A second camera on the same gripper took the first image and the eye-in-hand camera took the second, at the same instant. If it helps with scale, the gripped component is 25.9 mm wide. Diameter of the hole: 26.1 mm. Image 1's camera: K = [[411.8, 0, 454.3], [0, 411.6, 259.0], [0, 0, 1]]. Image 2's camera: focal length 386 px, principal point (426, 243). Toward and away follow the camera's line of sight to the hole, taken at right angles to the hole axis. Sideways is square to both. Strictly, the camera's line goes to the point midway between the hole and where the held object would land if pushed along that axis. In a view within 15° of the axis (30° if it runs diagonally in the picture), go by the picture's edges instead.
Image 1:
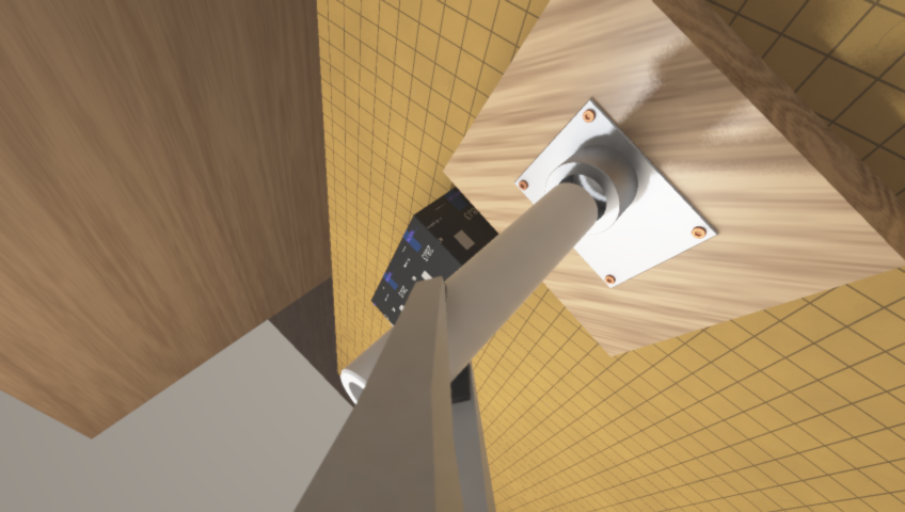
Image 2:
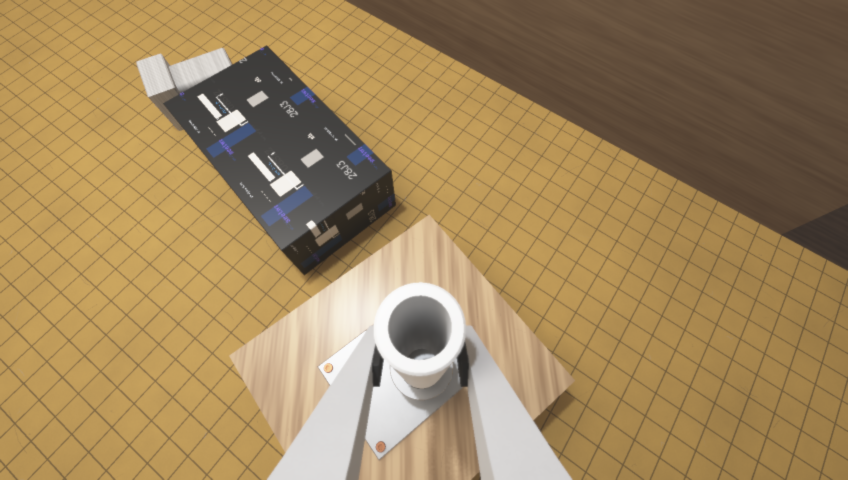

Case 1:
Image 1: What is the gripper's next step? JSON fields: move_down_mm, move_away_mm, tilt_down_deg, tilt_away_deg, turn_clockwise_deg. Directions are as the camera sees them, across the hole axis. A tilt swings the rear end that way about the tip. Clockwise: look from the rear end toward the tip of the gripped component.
{"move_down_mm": 0.0, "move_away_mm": 0.0, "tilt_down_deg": 0, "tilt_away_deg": 0, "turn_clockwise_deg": 0}

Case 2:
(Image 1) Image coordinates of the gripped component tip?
(571, 208)

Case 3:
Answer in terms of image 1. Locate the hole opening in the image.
(580, 199)

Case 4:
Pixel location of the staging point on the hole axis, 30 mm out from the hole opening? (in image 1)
(548, 230)

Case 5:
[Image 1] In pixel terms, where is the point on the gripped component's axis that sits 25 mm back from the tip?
(543, 234)

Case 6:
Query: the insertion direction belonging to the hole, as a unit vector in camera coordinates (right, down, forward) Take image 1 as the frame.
[0.63, -0.52, 0.57]

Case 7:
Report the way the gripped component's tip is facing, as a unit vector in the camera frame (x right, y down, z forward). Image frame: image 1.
[0.63, -0.53, 0.57]

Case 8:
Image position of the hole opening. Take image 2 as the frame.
(421, 366)

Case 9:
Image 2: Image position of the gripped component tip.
(421, 364)

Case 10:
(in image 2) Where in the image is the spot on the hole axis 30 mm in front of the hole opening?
(421, 361)

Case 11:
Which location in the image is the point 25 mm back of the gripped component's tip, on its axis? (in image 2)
(421, 360)

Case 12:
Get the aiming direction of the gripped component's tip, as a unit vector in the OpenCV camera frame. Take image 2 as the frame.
[-0.01, 0.38, 0.93]

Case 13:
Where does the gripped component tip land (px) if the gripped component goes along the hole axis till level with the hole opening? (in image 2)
(421, 365)

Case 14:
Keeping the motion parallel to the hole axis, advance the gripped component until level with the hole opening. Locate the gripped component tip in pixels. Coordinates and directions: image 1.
(580, 199)
